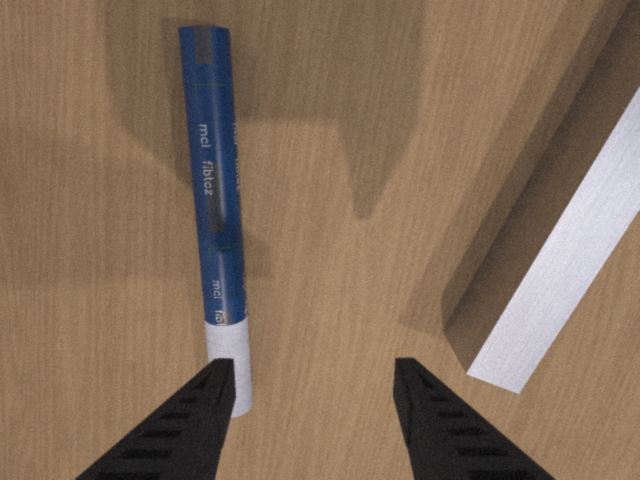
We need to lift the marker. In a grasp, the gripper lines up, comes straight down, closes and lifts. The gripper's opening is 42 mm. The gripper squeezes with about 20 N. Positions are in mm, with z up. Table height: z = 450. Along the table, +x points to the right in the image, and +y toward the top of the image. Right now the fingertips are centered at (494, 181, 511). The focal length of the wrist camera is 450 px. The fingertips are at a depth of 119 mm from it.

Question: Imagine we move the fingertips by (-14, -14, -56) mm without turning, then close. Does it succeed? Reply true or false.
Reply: false

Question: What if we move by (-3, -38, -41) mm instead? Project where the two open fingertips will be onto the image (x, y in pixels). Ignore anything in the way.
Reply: (251, 400) and (363, 399)

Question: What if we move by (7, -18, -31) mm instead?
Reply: (272, 369) and (395, 369)

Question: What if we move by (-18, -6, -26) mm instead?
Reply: (195, 345) and (325, 345)

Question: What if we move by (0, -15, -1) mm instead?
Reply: (239, 422) and (390, 421)

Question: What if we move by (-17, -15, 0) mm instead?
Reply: (174, 426) and (328, 425)
